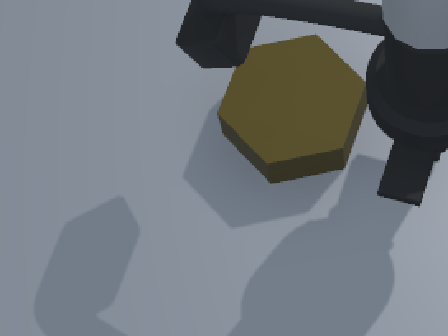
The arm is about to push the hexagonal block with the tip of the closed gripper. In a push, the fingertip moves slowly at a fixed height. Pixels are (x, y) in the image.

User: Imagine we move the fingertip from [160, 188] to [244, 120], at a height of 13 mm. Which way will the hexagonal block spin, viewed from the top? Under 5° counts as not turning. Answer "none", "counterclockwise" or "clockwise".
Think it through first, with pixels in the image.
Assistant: In the image, it goes mostly right.
The center of mass is at [293, 108].
The push's line passes above the center of mass.
Pushing right, above the center of mass, turns it clockwise.
Answer: clockwise
